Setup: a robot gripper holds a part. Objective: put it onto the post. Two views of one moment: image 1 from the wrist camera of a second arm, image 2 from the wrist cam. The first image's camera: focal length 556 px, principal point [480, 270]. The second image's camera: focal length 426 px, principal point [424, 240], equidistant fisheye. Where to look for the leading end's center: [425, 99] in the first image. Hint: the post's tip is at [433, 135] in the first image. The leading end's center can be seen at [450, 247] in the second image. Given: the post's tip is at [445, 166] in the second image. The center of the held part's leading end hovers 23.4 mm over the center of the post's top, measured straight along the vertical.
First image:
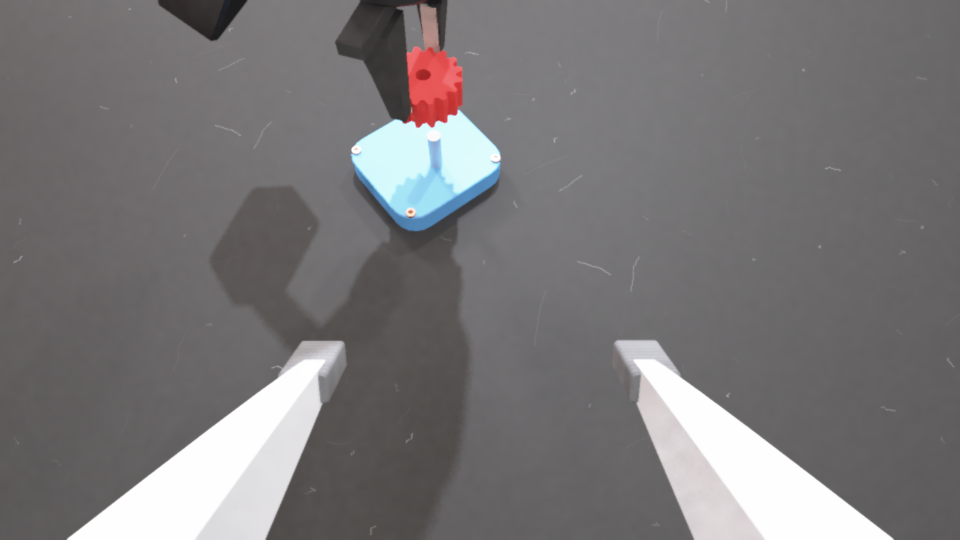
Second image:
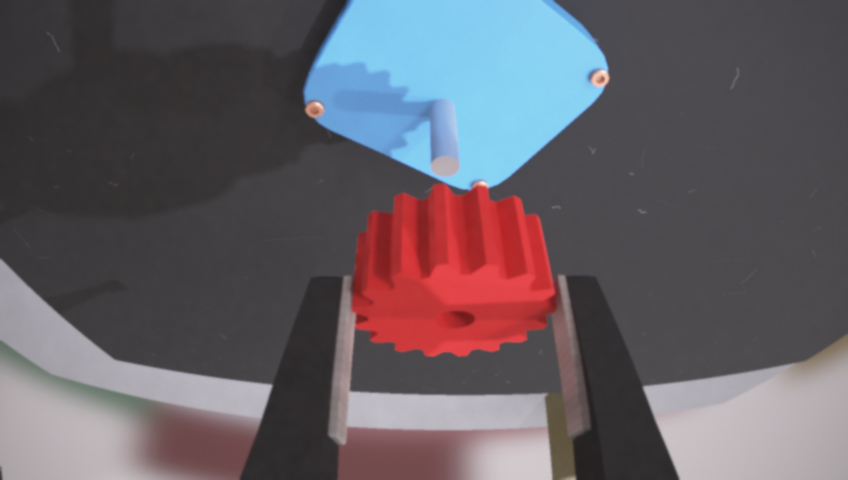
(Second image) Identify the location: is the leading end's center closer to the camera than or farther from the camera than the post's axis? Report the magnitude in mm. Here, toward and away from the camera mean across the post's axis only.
closer, 2.4 mm
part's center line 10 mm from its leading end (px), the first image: [423, 82]
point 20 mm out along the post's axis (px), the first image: [430, 106]
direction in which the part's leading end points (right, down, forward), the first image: [-0.01, 0.45, 0.89]
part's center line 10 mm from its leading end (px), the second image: [453, 296]
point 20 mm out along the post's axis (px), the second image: [448, 240]
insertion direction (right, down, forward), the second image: [0.00, -0.81, 0.59]
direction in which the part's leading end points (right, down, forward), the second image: [-0.01, -0.81, 0.59]
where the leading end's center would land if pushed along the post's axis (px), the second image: [446, 158]
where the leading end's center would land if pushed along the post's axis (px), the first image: [429, 134]
